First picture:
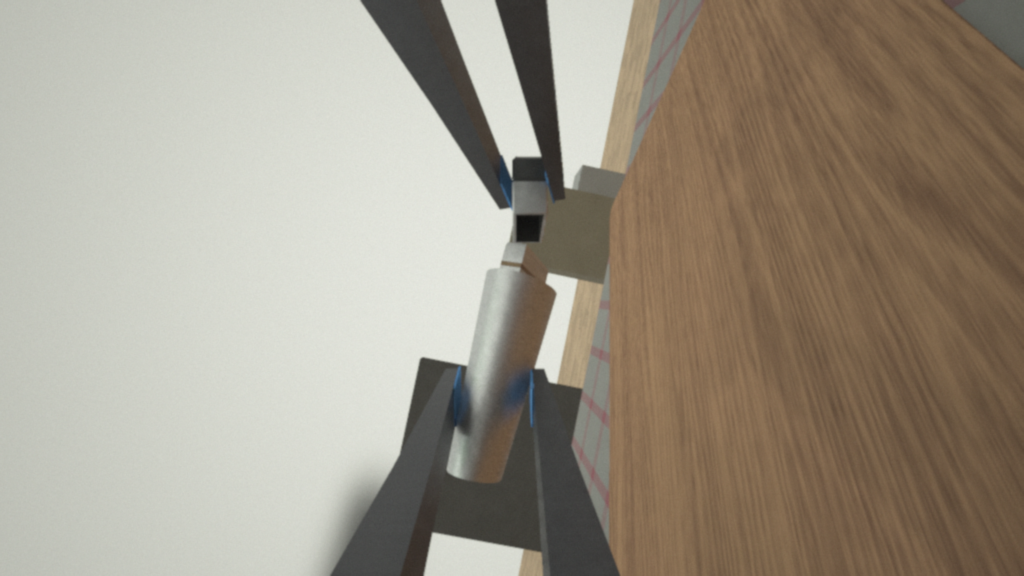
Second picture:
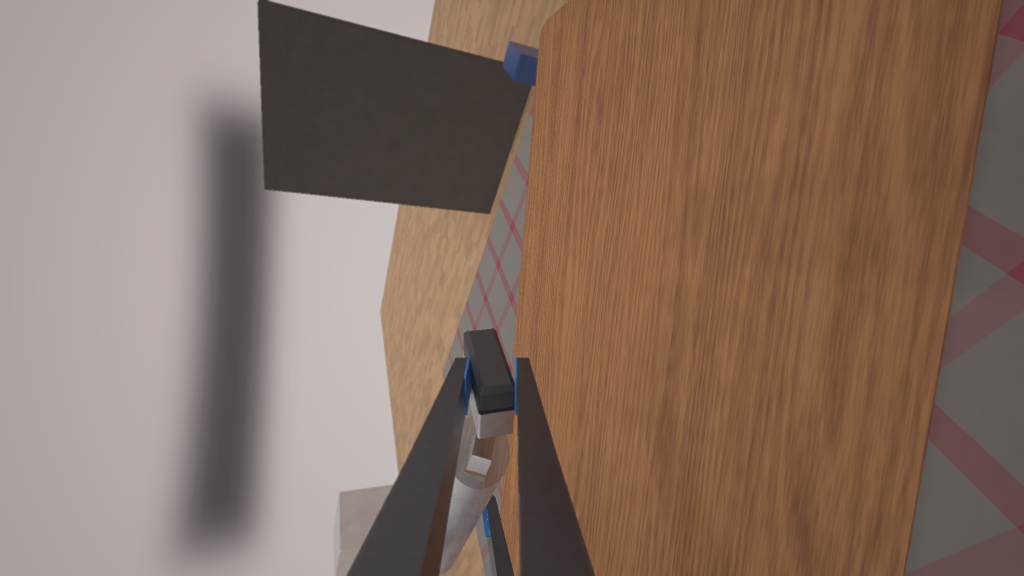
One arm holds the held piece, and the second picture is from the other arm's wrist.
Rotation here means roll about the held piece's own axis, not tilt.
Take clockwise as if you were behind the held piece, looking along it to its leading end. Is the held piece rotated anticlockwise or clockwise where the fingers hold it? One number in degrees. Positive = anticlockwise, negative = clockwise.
20
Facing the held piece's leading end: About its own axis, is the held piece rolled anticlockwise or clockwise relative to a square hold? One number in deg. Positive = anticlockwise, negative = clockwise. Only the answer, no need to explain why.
-20
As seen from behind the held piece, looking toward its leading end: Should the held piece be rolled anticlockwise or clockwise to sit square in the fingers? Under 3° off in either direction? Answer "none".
clockwise
